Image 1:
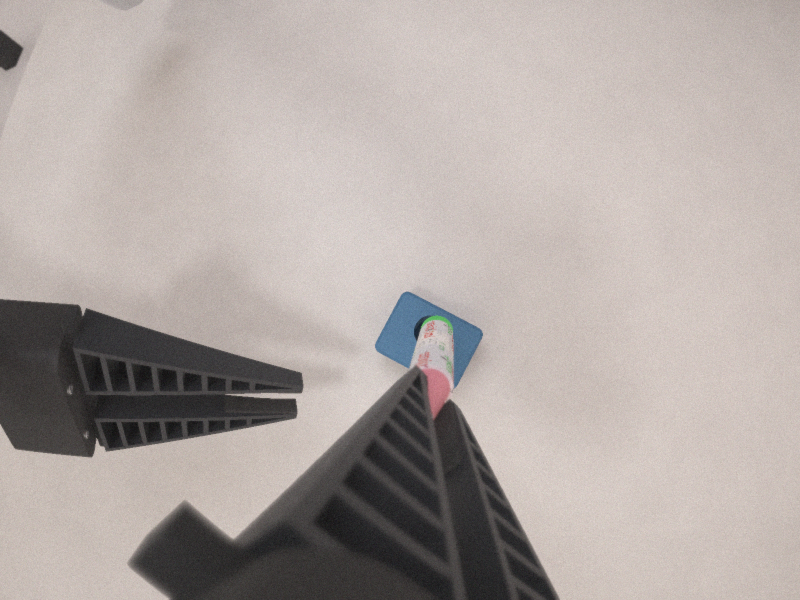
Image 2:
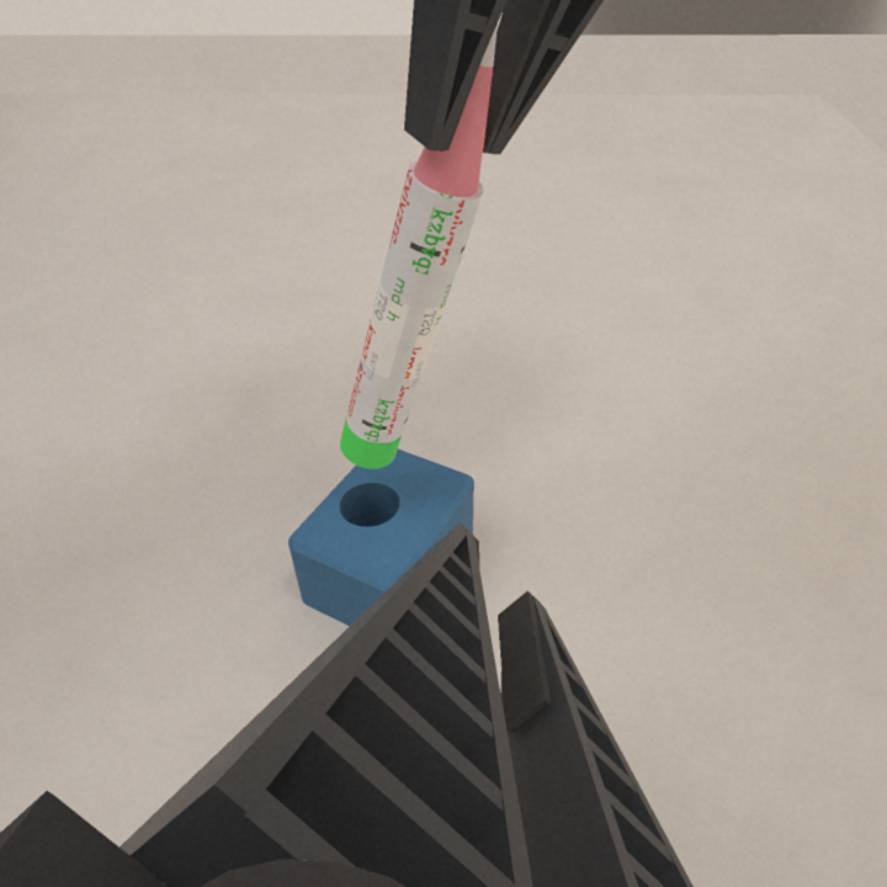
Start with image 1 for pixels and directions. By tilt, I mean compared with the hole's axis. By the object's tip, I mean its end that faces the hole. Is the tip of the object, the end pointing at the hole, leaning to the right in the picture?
Yes
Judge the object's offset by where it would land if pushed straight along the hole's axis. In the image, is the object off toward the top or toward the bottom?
Bottom
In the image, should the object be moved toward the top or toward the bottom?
Top
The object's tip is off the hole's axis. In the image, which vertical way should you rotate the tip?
Down
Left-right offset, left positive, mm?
-3.4 mm
